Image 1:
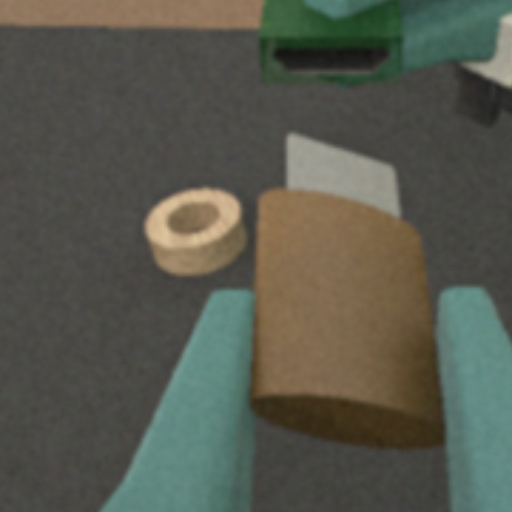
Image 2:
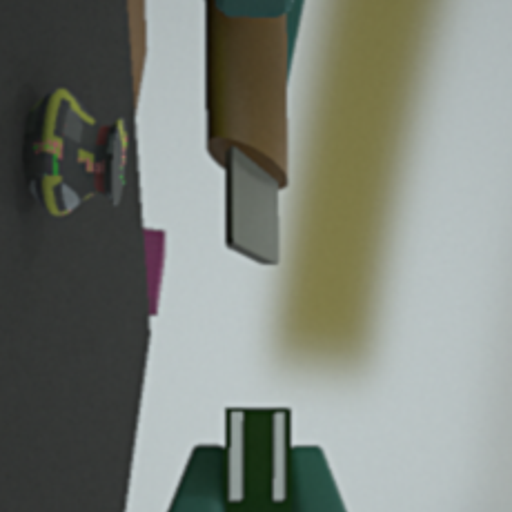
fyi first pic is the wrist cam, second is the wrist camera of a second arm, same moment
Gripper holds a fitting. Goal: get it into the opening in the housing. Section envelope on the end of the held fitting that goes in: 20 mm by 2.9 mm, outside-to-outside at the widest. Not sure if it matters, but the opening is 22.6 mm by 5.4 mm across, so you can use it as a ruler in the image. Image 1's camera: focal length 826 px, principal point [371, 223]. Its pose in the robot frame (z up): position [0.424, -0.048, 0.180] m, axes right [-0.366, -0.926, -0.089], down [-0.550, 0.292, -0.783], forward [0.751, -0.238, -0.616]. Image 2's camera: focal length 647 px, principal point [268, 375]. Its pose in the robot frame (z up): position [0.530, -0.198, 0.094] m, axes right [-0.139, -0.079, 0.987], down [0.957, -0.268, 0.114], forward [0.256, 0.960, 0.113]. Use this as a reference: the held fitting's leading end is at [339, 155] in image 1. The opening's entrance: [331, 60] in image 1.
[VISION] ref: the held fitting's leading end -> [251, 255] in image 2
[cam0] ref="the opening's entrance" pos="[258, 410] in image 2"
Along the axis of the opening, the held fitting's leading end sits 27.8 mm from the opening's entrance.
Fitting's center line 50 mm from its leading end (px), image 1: [352, 402]
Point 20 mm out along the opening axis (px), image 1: [330, 121]
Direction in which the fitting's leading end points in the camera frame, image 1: [-0.06, -0.70, 0.71]
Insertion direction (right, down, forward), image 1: [-0.03, -0.69, 0.72]
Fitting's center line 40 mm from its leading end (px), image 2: [248, 39]
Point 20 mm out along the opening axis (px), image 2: [259, 300]
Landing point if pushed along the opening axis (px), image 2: [249, 410]
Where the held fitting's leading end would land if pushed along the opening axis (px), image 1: [339, 67]
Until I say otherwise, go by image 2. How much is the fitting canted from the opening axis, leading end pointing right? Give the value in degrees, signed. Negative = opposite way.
1
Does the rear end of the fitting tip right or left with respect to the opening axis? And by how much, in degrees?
Left, 1 deg
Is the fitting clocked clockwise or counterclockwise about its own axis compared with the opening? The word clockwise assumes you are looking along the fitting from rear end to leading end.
Clockwise
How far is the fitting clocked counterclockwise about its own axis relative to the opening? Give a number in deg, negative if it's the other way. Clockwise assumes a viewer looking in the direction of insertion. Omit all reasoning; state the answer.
-25
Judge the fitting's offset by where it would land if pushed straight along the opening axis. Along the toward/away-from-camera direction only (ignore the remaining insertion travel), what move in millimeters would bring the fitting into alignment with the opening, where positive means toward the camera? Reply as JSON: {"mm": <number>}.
{"mm": -2}
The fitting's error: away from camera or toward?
Toward the camera.
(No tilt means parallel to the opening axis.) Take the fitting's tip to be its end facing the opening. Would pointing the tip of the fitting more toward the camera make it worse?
No
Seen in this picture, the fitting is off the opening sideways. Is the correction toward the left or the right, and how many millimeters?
Toward the right, 2 mm
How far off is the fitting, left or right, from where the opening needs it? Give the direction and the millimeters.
2 mm left
